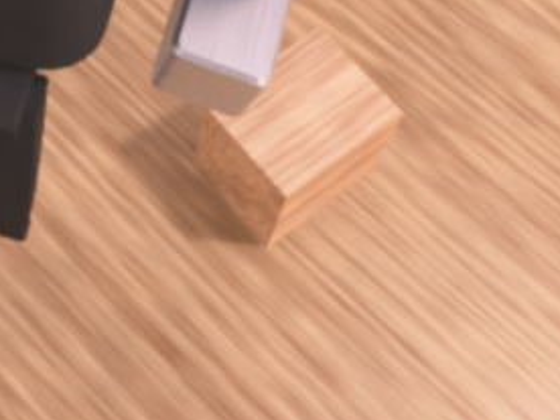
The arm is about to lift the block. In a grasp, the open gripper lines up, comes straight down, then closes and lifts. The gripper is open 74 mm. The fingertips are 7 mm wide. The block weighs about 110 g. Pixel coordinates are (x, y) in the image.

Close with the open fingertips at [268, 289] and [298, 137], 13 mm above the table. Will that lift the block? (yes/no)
no
